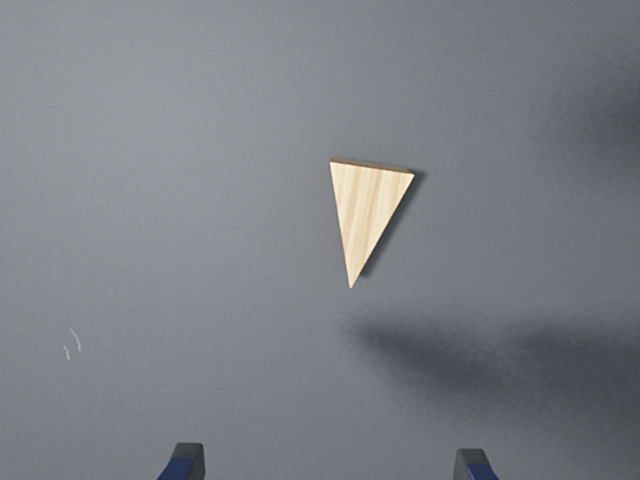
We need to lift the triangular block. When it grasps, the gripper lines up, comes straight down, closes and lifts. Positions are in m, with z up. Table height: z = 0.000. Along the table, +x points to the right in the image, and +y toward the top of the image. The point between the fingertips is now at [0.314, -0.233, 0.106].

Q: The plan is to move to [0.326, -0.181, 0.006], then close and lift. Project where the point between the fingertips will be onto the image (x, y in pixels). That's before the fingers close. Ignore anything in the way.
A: [353, 196]

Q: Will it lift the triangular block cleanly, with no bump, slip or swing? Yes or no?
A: Yes

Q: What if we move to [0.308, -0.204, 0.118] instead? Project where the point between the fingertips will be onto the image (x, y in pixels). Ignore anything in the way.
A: [303, 399]

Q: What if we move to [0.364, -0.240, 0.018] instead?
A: [433, 327]

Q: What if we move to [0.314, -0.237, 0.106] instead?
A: [329, 474]

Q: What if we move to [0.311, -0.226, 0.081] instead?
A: [318, 381]

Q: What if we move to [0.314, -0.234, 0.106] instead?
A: [329, 462]
